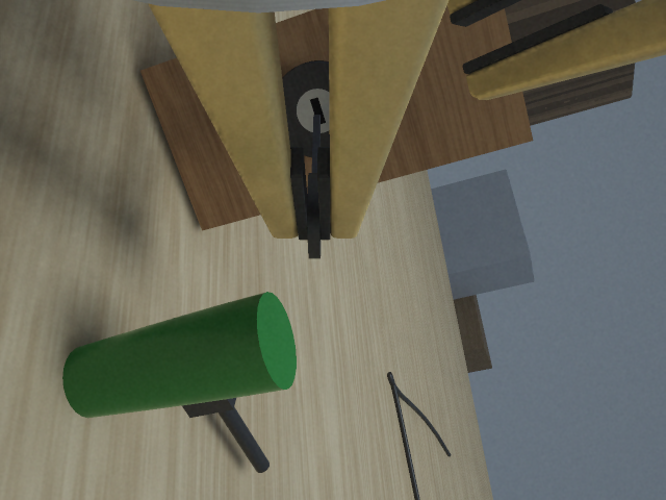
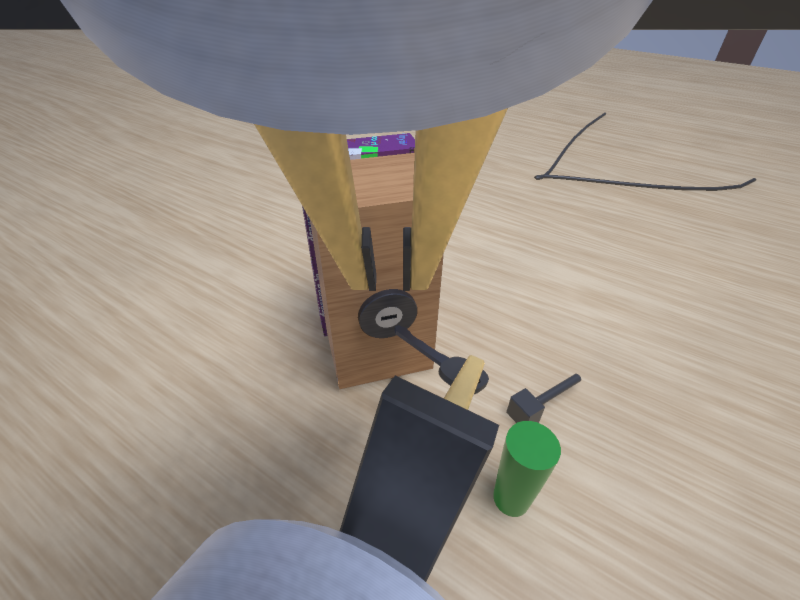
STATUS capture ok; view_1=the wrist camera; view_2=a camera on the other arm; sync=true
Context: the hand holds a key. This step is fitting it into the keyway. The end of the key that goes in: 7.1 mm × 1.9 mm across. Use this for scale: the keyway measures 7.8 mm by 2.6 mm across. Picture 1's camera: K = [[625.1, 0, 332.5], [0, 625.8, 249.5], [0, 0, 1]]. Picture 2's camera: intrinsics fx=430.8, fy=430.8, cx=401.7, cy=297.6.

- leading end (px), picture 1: (317, 118)
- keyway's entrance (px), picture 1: (317, 111)
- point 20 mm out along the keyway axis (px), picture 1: (304, 120)
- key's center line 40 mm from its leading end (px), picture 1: (314, 220)
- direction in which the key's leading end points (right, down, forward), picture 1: [0.00, -0.76, 0.65]
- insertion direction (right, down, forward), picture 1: [0.16, -0.33, 0.93]
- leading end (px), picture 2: (396, 327)
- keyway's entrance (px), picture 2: (389, 317)
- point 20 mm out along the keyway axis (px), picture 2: (400, 347)
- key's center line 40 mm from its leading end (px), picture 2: (466, 376)
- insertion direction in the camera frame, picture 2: [-0.27, -0.64, 0.72]
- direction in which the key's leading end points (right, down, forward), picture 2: [-0.73, -0.48, 0.50]
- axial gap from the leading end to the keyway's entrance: 0.8 cm
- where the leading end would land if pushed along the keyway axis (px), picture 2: (391, 315)
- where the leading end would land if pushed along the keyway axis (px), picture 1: (322, 114)
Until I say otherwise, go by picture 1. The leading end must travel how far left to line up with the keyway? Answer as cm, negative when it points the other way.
+0.1
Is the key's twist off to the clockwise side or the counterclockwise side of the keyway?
clockwise
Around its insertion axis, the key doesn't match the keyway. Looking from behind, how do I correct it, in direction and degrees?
Counter-clockwise by 20°
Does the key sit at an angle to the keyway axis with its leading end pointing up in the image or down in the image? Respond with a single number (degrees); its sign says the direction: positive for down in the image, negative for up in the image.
-29
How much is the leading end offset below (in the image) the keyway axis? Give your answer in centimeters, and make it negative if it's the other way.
+0.1
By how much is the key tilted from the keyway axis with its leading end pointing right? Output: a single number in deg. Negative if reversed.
-8
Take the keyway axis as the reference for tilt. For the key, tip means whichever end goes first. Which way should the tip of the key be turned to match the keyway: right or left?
Right
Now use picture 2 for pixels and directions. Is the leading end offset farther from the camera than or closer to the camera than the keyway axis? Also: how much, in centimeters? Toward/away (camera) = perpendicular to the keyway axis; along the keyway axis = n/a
closer, 0.1 cm
